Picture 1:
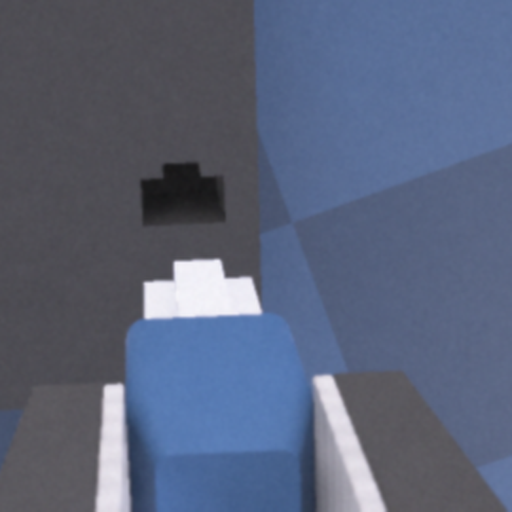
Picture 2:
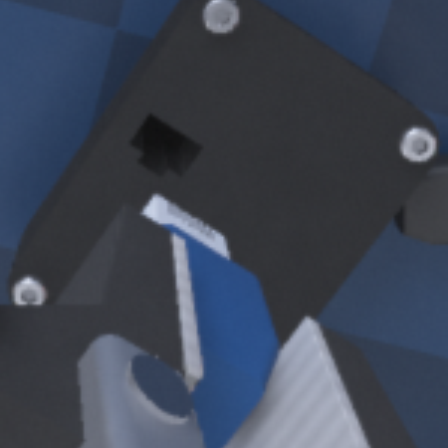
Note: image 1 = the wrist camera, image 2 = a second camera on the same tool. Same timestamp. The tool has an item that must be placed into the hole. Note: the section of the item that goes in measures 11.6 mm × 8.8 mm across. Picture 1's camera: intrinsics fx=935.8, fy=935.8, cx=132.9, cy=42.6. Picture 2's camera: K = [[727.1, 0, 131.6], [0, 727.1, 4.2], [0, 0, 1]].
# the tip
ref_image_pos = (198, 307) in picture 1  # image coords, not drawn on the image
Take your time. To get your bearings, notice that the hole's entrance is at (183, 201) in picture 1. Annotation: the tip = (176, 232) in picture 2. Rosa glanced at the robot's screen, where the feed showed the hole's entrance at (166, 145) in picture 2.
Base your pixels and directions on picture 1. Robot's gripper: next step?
It's lined up and straight, so guide it straight in.
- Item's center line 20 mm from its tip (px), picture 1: (213, 407)
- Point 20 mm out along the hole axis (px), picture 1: (190, 253)
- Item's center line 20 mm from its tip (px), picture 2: (186, 313)
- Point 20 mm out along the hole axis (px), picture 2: (171, 188)
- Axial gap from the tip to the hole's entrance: 35.4 mm
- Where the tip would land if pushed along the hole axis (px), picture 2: (166, 145)
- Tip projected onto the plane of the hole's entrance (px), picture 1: (183, 201)
